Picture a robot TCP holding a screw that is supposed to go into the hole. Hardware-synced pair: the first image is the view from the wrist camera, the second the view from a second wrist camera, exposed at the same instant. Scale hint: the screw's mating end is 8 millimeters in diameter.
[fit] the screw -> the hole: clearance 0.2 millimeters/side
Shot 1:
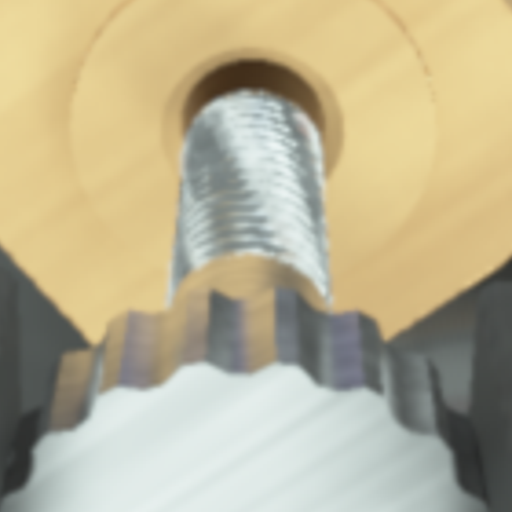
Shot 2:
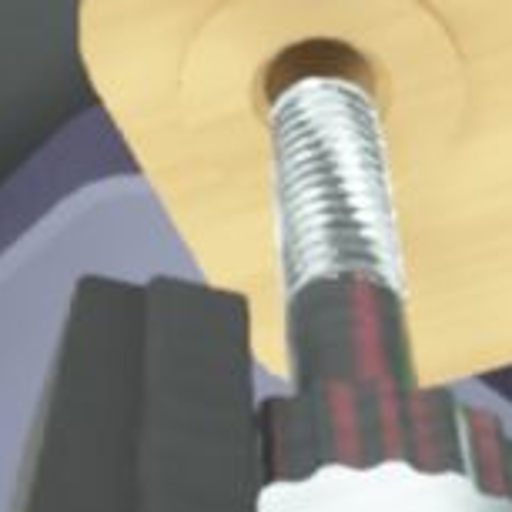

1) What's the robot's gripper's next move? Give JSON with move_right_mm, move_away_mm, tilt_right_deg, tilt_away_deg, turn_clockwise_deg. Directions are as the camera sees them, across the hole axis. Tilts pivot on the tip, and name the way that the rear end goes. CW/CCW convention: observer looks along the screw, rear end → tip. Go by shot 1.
{"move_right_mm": 0.0, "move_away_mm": 0.0, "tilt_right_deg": 0, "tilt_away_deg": 0, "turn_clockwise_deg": 0}
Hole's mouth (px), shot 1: (252, 132)
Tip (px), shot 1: (252, 152)
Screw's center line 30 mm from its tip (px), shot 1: (245, 474)
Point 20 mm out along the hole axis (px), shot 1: (251, 314)
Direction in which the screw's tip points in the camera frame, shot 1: [0.04, -0.34, 0.94]
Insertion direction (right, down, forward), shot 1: [0.04, -0.34, 0.94]
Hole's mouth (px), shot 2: (321, 94)
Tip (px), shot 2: (323, 118)
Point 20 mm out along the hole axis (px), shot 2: (343, 304)
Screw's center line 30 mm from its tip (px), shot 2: (364, 480)
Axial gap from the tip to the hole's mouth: 2.6 mm
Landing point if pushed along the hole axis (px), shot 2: (321, 94)
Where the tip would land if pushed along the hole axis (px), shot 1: (252, 132)
